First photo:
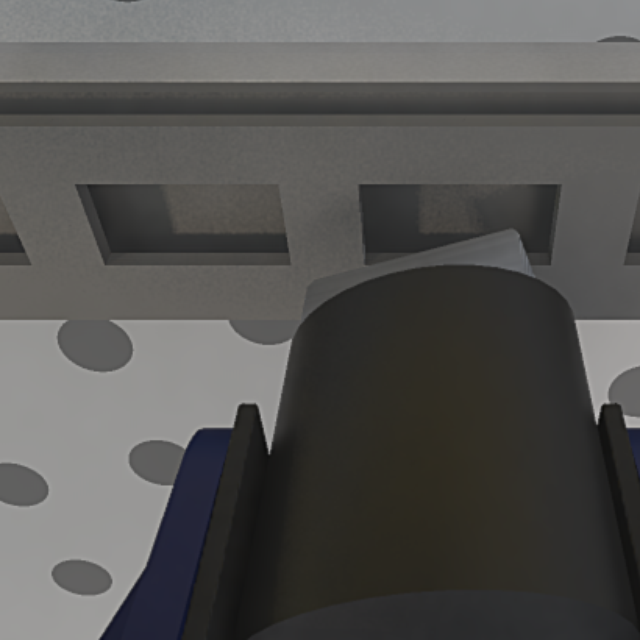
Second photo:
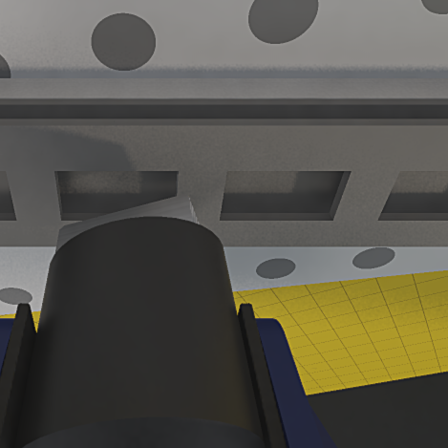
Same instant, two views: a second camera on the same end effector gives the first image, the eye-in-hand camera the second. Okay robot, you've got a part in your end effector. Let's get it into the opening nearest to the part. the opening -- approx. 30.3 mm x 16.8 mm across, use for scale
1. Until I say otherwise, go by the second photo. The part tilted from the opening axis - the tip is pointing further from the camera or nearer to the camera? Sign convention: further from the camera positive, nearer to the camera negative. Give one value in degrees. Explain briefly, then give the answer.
If it were straight, the part would be seen about 46° from end-on
It's seen about 47° from end-on
Its rear end leans 47 - 46 = 1° further from the camera, so its tip points nearer to the camera
Answer: -1
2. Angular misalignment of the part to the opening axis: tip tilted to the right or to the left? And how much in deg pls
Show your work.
Tip at (134, 233)
30 mm back along its center line: (134, 358)
If it were straight, that would be at (134, 358)
The difference has a component of 0.2 px to the right
At about 5.68 px/mm, that's 0.2 / 5.68 = 0.0 mm
Its rear end leans asin(0.0 / 30) = 0° that way
Answer: 0 deg
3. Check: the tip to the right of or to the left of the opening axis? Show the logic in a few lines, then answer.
Tip at (134, 233), opening at (117, 197)
Gap along the axis ≈ 13.4 mm
Pushed straight in, it lands at (134, 195)
Its miss has a component of 17.4 px to the right
Scale that way ≈ 3.93 px/mm
Offset = 17.4 / 3.93 = 4.4 mm
Answer: right
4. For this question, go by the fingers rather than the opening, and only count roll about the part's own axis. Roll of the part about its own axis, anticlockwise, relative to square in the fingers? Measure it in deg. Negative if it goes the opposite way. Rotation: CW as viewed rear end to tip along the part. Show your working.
Across its tip, its midline runs from (78, 247) to (194, 218)
Square in the fingers, that would run from (72, 233) to (196, 233)
So it's rolled about 20° anticlockwise
Answer: 20
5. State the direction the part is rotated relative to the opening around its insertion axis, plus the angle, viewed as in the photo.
counterclockwise, 20°
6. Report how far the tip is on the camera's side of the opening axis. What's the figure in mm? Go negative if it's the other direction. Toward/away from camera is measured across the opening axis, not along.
0.8
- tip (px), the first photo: (429, 293)
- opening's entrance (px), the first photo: (458, 226)
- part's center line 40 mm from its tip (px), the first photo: (429, 595)
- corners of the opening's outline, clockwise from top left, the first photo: (358, 184), (561, 184), (550, 265), (364, 265)
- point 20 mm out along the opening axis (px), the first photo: (463, 326)
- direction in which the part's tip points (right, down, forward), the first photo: [0.00, -0.60, 0.80]
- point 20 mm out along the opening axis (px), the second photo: (114, 257)
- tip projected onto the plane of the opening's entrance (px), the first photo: (429, 229)
